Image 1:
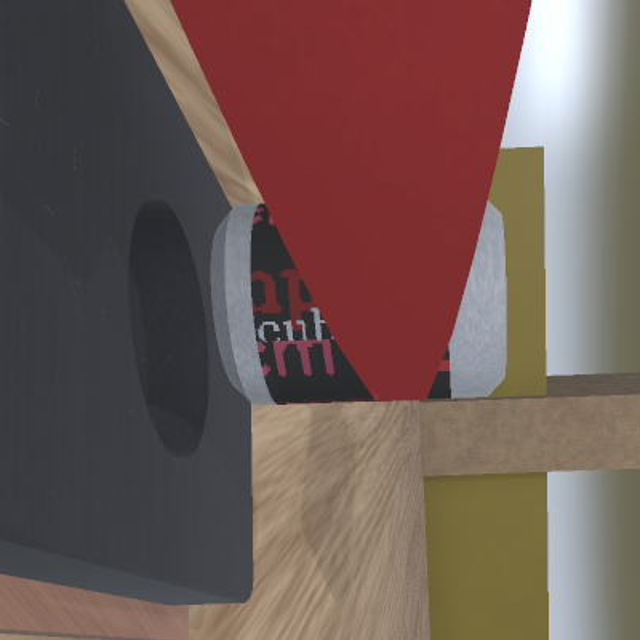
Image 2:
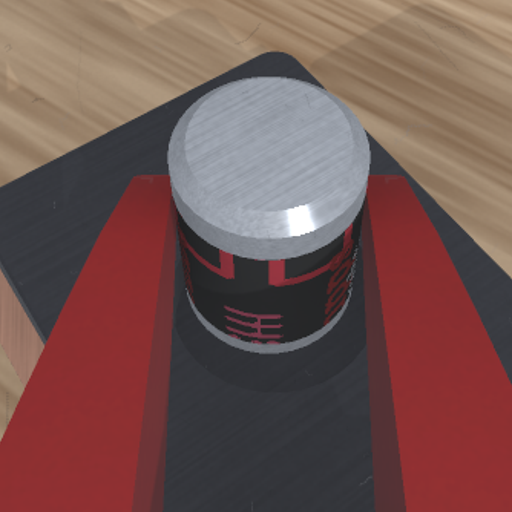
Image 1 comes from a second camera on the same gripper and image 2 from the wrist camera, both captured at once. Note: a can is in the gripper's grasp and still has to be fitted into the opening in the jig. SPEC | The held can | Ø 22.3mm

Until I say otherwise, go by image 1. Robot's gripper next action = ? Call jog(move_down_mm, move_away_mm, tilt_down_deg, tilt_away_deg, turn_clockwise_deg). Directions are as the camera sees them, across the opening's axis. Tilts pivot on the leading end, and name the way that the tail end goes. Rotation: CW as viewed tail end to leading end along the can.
jog(2.5, 0.7, 0, 0, 0)
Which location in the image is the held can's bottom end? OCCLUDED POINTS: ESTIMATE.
(232, 308)
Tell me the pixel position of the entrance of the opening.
(174, 332)
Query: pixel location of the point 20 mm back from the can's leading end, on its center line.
(404, 301)
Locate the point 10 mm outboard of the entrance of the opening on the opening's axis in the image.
(258, 329)
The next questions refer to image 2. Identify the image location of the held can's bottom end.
(269, 282)
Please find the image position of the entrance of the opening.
(274, 292)
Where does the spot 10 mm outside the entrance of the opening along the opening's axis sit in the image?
(274, 256)
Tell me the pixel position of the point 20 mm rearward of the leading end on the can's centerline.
(269, 199)
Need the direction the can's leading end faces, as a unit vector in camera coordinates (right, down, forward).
[0.00, 0.63, 0.77]
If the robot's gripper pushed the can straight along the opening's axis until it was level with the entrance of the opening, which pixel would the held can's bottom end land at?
(269, 307)
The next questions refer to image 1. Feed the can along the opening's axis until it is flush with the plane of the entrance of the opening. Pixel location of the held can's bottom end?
(169, 310)
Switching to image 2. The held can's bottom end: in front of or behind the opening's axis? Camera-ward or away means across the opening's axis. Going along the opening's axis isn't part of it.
In front
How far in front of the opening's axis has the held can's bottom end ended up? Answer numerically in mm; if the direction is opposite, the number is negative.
2
